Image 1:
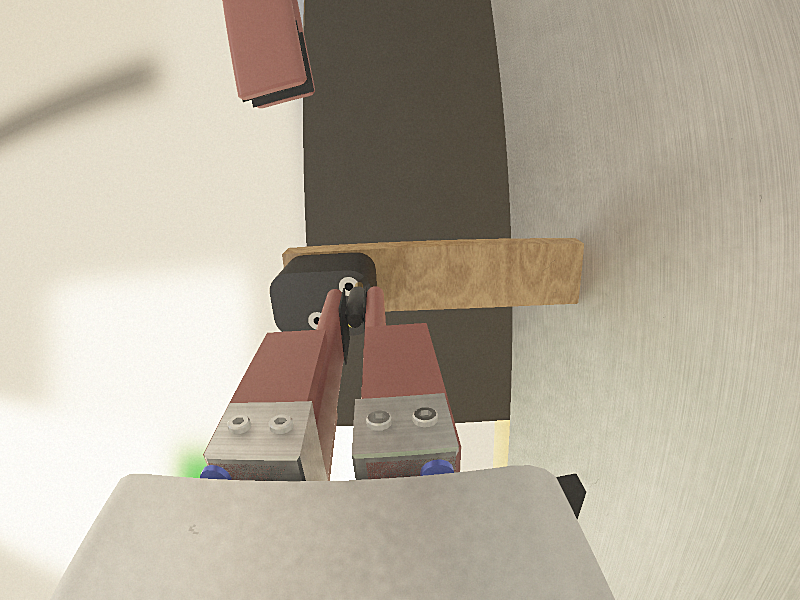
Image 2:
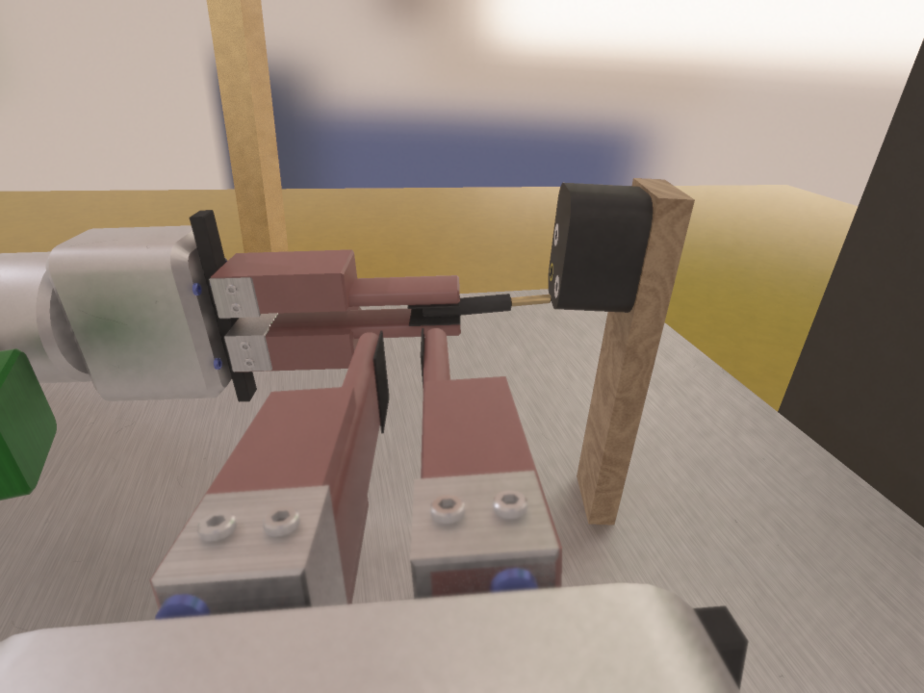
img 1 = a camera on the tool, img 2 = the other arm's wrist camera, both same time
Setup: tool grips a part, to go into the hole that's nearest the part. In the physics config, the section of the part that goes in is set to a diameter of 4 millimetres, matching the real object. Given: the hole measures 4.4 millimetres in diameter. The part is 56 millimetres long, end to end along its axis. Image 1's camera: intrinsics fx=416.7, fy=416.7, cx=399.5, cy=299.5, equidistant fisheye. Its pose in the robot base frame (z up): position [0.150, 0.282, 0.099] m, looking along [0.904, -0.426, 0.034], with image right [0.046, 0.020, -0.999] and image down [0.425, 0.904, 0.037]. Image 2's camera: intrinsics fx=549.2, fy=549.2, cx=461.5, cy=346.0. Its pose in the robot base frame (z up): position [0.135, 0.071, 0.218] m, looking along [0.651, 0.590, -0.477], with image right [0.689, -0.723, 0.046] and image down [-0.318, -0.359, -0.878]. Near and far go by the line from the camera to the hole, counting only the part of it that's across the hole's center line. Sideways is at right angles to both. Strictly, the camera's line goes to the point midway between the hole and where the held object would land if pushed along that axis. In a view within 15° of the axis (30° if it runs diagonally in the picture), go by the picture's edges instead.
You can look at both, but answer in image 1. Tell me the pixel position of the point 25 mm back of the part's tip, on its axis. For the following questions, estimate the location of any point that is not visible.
(357,298)
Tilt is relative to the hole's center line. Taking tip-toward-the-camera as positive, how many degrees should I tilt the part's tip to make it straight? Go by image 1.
9 degrees
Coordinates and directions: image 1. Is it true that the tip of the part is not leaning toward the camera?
Yes
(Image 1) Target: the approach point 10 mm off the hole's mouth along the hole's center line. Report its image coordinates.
(346,294)
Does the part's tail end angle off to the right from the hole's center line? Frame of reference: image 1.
Yes
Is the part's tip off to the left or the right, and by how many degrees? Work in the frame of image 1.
The left, 2°
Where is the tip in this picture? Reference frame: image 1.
(359,285)
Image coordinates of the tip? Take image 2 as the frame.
(550,298)
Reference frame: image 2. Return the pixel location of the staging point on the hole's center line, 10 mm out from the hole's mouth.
(533,285)
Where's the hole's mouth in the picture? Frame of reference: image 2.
(556,286)
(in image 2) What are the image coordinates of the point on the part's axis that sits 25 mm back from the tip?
(493,303)
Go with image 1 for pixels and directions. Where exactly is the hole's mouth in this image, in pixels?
(348,286)
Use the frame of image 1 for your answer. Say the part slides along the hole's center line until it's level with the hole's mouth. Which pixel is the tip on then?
(359,284)
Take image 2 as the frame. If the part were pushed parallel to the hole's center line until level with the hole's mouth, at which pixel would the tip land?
(555,298)
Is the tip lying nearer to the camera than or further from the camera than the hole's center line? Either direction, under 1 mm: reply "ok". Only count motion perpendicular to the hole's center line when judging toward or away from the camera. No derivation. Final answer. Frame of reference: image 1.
Nearer
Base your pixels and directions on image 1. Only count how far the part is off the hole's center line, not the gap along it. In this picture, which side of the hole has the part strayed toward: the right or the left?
It has strayed toward the right.
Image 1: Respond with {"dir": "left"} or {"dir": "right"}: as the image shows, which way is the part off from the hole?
{"dir": "right"}
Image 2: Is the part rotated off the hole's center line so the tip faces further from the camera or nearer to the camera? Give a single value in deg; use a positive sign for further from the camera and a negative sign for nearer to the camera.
+5
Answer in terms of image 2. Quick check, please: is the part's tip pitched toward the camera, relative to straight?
No
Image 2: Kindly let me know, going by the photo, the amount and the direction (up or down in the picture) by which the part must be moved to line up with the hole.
Up, 5.2 mm
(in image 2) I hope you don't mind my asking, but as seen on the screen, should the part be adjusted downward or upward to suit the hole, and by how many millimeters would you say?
Upward, 5.2 mm
